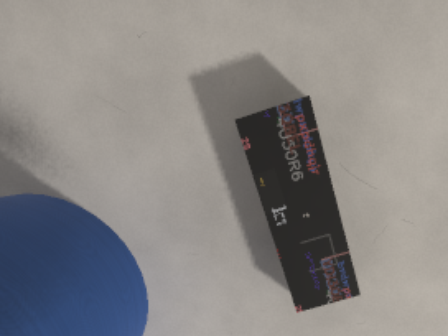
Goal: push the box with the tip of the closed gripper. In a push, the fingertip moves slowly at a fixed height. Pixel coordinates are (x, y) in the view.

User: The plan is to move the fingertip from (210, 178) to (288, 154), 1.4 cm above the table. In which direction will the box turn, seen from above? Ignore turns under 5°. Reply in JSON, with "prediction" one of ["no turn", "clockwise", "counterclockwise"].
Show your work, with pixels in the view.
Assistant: In the view, it goes mostly right.
The center of mass is at (303, 210).
The push's line passes above the center of mass.
Pushing right, above the center of mass, turns it clockwise.
Answer: {"prediction": "clockwise"}
